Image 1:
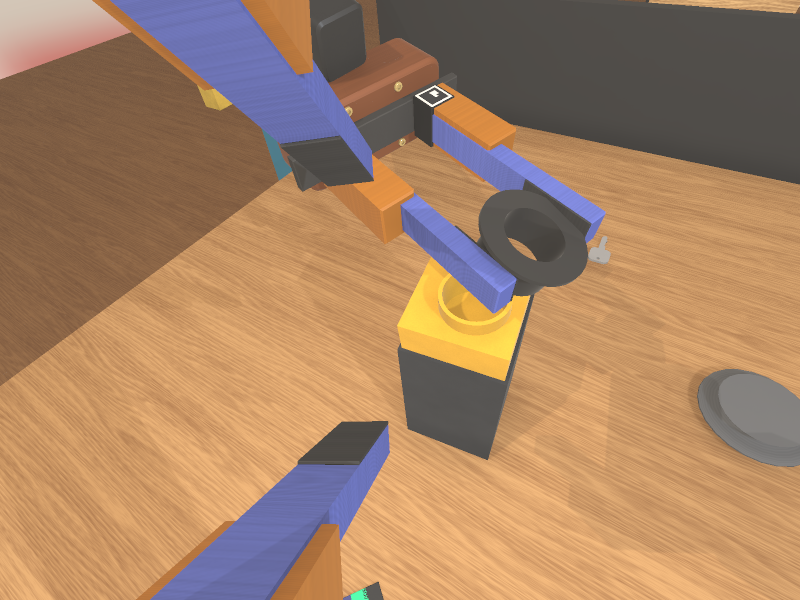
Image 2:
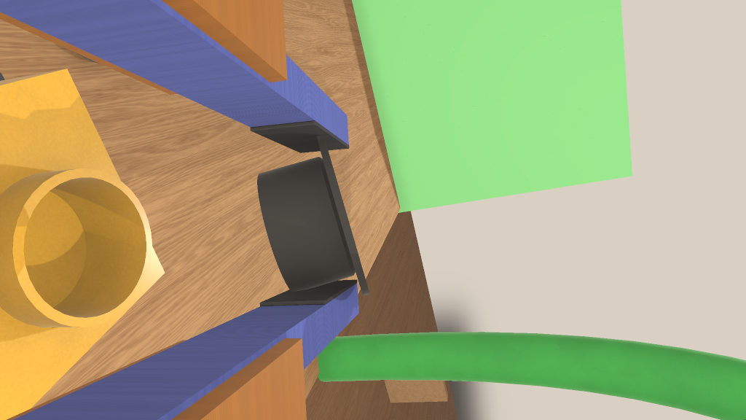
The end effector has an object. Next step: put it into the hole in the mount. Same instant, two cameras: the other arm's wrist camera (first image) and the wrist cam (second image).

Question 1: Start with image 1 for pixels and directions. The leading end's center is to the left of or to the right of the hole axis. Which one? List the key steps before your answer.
Leading end at (511, 261), hole at (475, 293)
Gap along the axis ≈ 46.8 mm
Pushed straight in, it lands at (502, 315)
Its miss has a component of 29.2 px to the right
Scale that way ≈ 1.76 px/mm
Offset = 29.2 / 1.76 = 16.6 mm
Answer: Right
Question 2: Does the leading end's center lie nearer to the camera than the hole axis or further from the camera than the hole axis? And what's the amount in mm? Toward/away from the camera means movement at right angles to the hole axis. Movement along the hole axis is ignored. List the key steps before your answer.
Image 1: leading end at (511, 261), hole at (475, 293)
Image 2: leading end at (278, 233), hole at (94, 246)
Let g be the gap along the axis, d the offset away from image 1's camera, and s the offset to the right in image 1
s ≈ 16.6 mm
In image 1 it looks 16.4 mm out along the axis: 0.59 g + 0.8 d - 0.05 s = 16.4
In image 2 it looks 47.5 mm out along the axis: 0.68 g - 0.48 d + 0.55 s = 47.5
Solving: g = 47.1 mm, d = -13.2 mm
Answer: 13.2 mm nearer
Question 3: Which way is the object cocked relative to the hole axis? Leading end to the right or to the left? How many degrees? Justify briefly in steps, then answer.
Leading end at (511, 261)
20 mm back along its center line: (533, 236)
If it were straight, that would be at (516, 231)
The difference has a component of 17.4 px to the right
At about 2.38 px/mm, that's 17.4 / 2.38 = 7.3 mm
Its tail end leans asin(7.3 / 20) = 21° that way, so its leading end points to the left
Answer: 21 degrees left
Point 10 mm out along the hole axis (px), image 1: (475, 283)
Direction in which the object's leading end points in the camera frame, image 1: [-0.25, 0.48, 0.84]
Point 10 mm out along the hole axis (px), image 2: (123, 244)
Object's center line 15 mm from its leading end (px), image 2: (326, 219)
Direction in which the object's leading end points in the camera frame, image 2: [-0.96, 0.28, -0.06]
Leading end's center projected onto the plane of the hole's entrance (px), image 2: (149, 240)
